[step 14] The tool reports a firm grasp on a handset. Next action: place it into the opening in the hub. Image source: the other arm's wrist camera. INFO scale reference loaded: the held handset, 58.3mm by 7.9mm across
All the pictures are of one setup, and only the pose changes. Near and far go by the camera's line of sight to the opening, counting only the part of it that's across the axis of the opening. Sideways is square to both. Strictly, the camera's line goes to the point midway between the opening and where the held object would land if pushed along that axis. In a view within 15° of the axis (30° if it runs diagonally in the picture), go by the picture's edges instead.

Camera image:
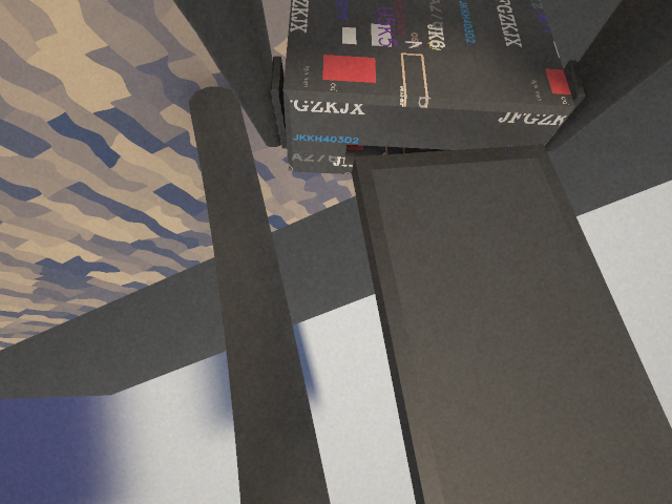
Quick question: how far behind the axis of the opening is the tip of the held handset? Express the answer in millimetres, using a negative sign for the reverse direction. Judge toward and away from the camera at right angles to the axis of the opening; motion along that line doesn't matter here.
-11.6
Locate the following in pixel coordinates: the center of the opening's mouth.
[434, 159]

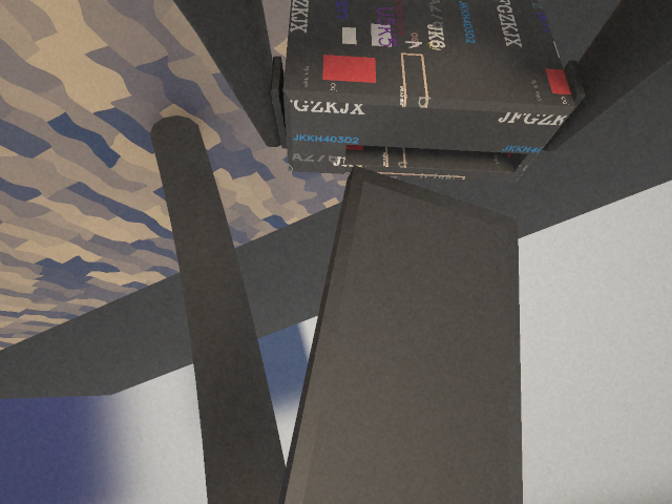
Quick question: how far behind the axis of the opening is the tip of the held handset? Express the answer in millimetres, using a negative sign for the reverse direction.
+3.1
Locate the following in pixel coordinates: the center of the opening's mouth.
[434, 159]

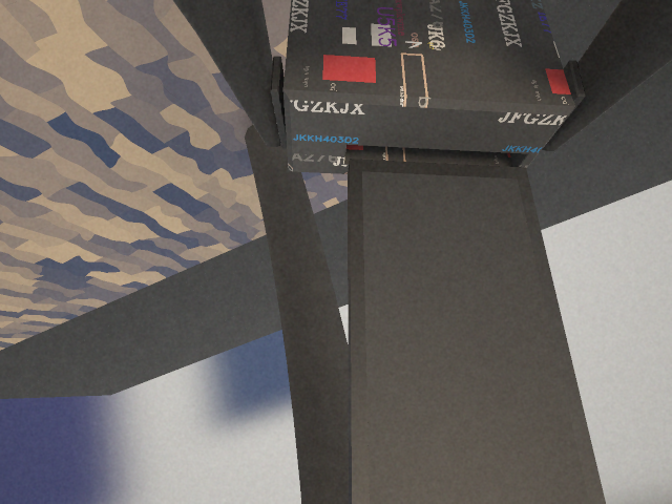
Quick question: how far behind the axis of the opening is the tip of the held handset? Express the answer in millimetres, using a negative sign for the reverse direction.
0.0
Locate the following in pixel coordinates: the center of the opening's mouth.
[434, 159]

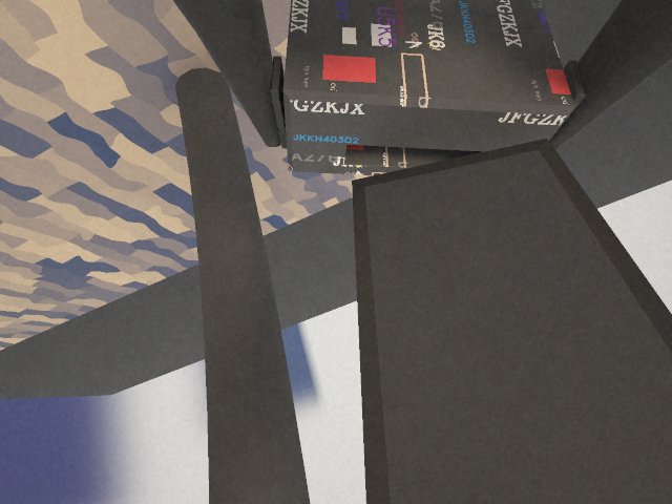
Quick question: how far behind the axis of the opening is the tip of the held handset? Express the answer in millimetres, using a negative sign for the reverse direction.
-7.1
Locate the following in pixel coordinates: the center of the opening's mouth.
[434, 159]

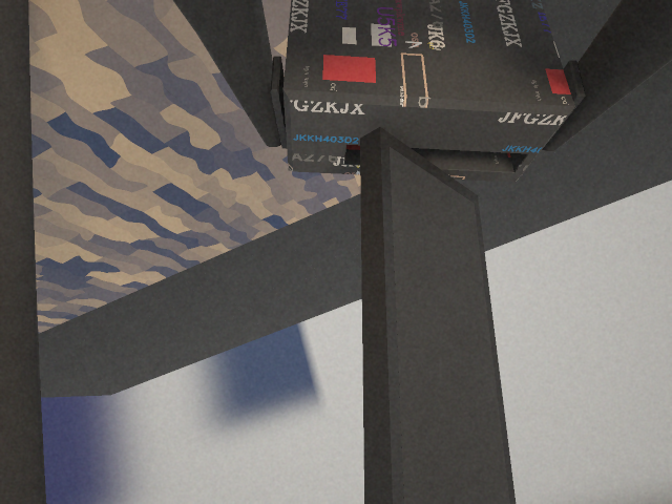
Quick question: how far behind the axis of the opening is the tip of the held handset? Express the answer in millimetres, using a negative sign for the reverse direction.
+1.9
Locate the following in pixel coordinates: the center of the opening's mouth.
[434, 159]

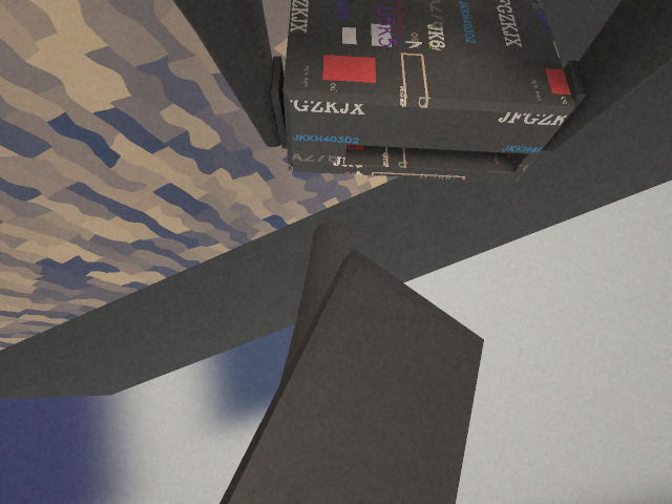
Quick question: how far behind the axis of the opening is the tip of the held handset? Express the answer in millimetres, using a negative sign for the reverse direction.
+26.7
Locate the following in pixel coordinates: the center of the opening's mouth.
[434, 159]

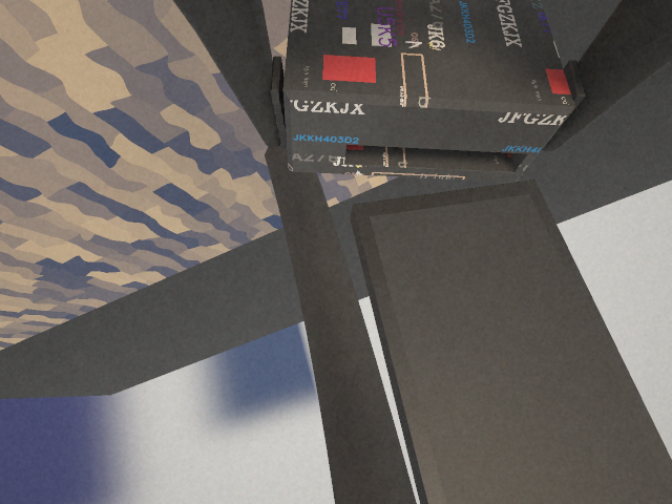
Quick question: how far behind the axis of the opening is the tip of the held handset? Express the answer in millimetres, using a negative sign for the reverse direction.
-4.1
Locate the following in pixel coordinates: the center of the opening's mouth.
[434, 159]

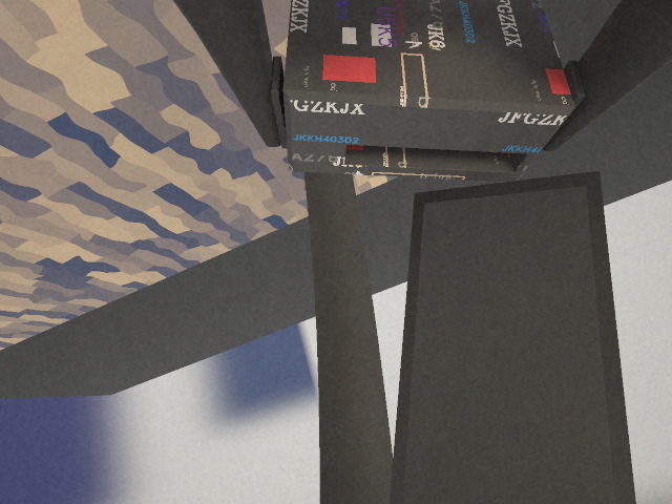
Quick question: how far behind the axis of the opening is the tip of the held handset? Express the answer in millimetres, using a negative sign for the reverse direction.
+15.3
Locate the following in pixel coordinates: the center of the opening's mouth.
[434, 159]
